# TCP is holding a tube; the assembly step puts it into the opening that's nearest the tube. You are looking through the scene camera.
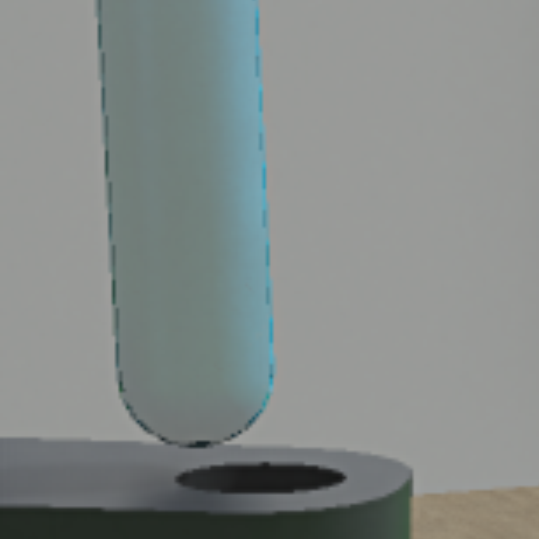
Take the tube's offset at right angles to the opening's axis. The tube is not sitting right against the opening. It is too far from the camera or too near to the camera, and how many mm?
Too far from the camera, by 3.0 mm.
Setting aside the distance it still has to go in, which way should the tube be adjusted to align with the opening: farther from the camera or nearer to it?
Nearer
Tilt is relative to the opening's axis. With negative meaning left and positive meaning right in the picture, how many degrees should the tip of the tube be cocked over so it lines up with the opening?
-3.0°
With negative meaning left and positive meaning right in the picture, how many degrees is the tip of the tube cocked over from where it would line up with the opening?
3.0°
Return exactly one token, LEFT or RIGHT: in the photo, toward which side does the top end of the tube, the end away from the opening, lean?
LEFT
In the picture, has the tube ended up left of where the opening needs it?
Yes
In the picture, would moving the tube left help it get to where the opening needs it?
No
